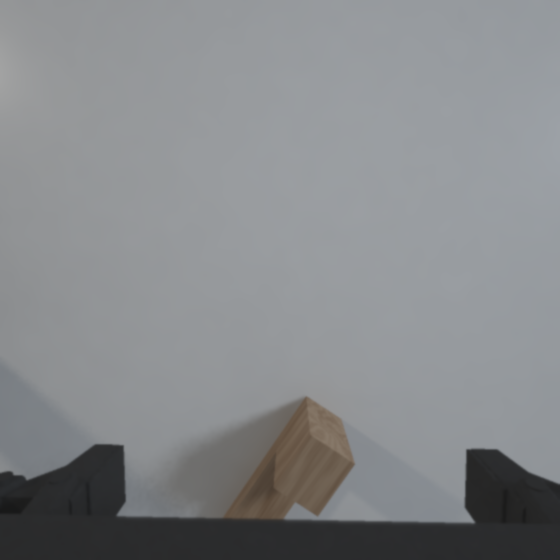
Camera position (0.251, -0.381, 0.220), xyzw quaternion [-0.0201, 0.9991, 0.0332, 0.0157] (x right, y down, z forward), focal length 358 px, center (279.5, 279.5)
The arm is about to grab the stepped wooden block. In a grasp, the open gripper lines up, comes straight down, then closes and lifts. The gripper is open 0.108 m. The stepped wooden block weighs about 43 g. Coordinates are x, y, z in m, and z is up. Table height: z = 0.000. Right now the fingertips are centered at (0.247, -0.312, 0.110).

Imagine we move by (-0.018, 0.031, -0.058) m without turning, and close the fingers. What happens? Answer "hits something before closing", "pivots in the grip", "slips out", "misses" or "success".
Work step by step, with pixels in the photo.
Open fingertips: (215, 464) and (438, 467)
Their height above the table: 0.052 m
Way in: clear.
Between the pads: nothing. They close 0.003 m short of it.
Answer: misses
